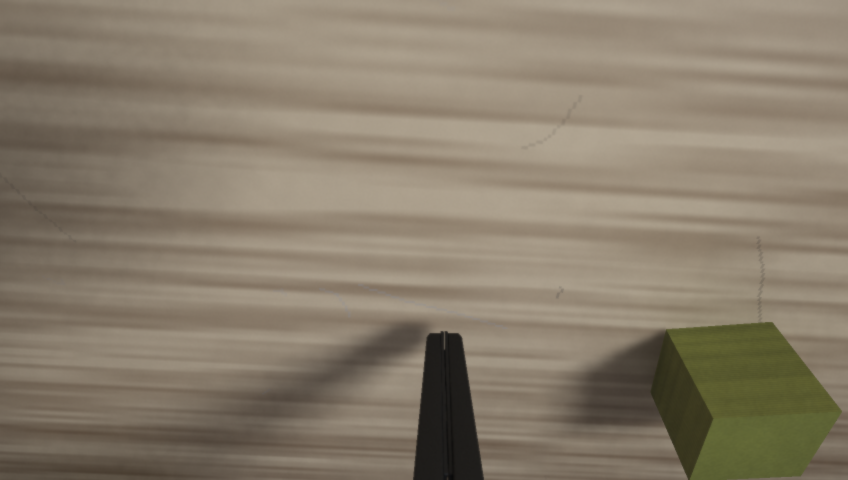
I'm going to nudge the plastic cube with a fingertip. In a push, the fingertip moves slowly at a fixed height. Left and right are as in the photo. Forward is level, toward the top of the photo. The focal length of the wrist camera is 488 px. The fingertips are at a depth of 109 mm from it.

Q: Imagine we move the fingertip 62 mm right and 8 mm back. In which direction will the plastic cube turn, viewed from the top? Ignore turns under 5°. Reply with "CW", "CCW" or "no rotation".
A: CW
